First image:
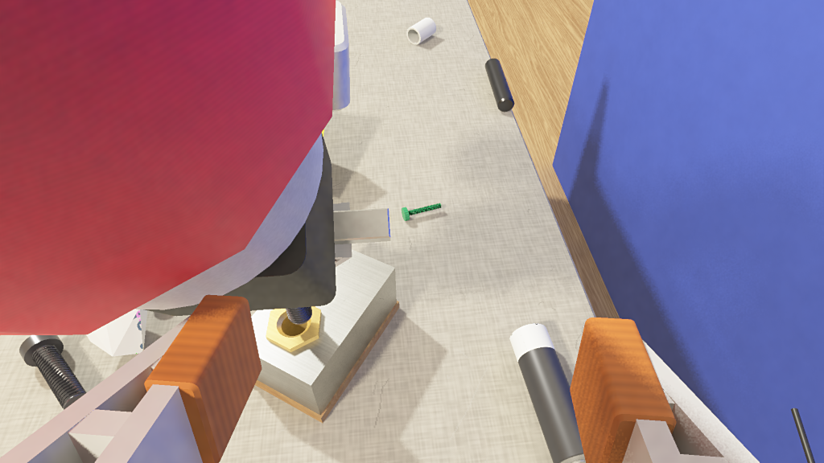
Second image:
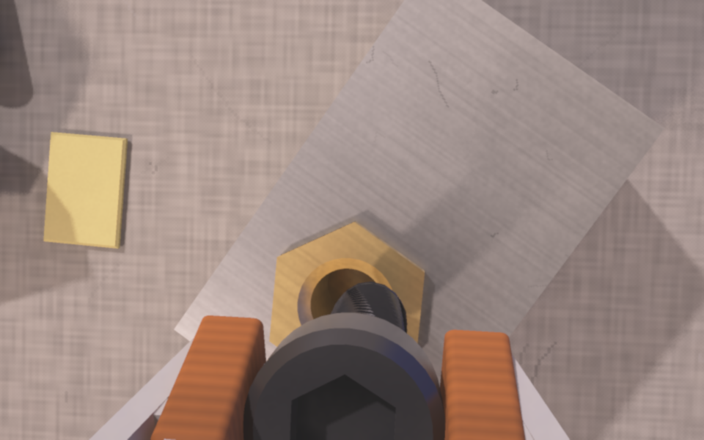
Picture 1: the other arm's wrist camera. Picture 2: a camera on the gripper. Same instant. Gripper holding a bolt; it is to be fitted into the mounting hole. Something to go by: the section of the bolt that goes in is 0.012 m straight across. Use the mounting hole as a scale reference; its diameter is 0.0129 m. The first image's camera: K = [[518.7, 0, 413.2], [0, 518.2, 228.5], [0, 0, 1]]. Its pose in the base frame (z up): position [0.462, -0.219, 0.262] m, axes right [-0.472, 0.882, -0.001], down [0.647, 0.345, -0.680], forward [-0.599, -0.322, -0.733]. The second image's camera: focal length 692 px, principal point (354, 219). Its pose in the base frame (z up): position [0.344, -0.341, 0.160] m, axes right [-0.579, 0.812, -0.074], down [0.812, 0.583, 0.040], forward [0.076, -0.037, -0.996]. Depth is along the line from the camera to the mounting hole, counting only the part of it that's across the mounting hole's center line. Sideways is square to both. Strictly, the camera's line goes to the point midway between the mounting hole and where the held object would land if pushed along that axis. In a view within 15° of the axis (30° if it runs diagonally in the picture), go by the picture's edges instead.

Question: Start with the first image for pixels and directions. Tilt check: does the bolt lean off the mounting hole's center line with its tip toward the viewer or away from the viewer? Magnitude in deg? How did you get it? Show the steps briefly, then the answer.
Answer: If it were straight, the bolt would be seen about 35° from end-on
It's seen about 34° from end-on
Its back end leans 35 - 34 = 1° toward the viewer, so its tip points away from the viewer
So: 1° away
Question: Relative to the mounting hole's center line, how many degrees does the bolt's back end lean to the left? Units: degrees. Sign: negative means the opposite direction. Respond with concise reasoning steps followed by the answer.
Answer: Tip at (300, 314)
10 mm back along its center line: (297, 303)
If it were straight, that would be at (297, 302)
The difference has a component of 0.1 px to the left
At about 2.19 px/mm, that's 0.1 / 2.19 = 0.0 mm
Its back end leans asin(0.0 / 10) = 0° that way
So: 0
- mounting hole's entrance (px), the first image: (293, 322)
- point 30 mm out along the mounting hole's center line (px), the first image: (282, 286)
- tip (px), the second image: (370, 317)
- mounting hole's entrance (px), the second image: (346, 307)
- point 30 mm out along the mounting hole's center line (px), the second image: (326, 346)
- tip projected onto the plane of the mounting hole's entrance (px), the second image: (372, 310)
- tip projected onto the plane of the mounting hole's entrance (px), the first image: (302, 322)
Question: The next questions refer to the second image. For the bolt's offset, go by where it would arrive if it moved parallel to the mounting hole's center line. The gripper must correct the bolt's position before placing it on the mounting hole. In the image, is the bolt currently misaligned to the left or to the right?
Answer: To the right
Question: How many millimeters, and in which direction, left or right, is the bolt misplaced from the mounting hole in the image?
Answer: 4.5 mm, right
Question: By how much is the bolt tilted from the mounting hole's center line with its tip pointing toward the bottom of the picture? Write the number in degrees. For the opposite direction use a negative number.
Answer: -2
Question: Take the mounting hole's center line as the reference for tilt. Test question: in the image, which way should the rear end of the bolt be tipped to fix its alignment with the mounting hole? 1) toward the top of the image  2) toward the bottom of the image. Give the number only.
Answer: 1
